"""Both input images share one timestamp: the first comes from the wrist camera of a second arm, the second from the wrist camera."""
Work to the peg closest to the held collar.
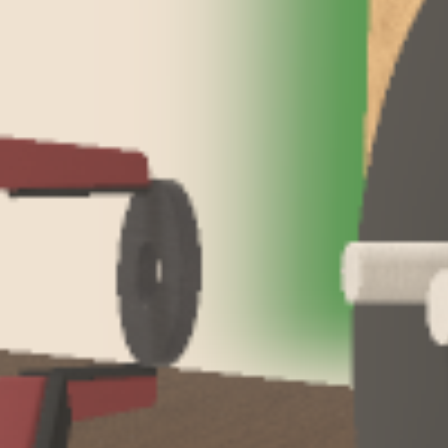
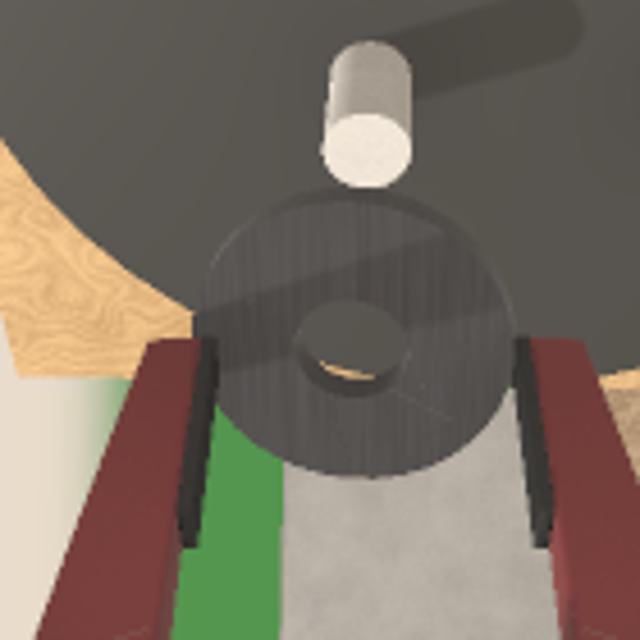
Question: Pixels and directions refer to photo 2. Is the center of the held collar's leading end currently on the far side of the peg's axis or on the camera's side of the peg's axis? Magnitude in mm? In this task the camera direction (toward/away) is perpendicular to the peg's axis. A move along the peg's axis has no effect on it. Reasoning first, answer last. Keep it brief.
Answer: Photo 2: leading end at (355, 330), peg at (366, 151)
Photo 1: leading end at (167, 274), peg at (350, 273)
Let g be the gap along the axis, d the offset away from photo 2's camera, and s the offset to the right in photo 2
s ≈ -0.2 mm
In photo 2 it looks 19.9 mm out along the axis: 0.53 g + 0.85 d = 19.9
In photo 1 it looks 34.6 mm out along the axis: 0.95 g + 0.31 d + 0.05 s = 34.6
Solving: g = 36.1 mm, d = 0.9 mm
So: Far side, 0.9 mm
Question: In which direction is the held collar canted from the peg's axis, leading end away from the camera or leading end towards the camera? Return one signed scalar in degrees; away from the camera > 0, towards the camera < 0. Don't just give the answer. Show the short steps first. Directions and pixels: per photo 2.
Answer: Leading end at (355, 330)
10 mm back along its center line: (344, 380)
If it were straight, that would be at (352, 392)
The difference has a component of 11.3 px towards the camera
At about 7.01 px/mm, that's 11.3 / 7.01 = 1.6 mm
Its rear end leans asin(1.6 / 10) = 9° that way, so its leading end points away from the camera
So: 9
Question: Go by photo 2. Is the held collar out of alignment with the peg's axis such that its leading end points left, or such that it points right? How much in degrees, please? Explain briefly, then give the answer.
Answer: Leading end at (355, 330)
10 mm back along its center line: (344, 380)
If it were straight, that would be at (352, 392)
The difference has a component of 8.2 px left
At about 9.61 px/mm, that's 8.2 / 9.61 = 0.9 mm
Its rear end leans asin(0.9 / 10) = 5° that way, so its leading end points right
So: Right, 5°
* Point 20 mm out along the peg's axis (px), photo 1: (251, 274)
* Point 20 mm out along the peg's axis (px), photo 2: (362, 238)
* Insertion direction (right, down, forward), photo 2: [0.03, -0.70, 0.72]
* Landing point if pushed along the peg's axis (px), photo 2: (364, 158)
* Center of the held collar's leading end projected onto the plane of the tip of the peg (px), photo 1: (349, 271)
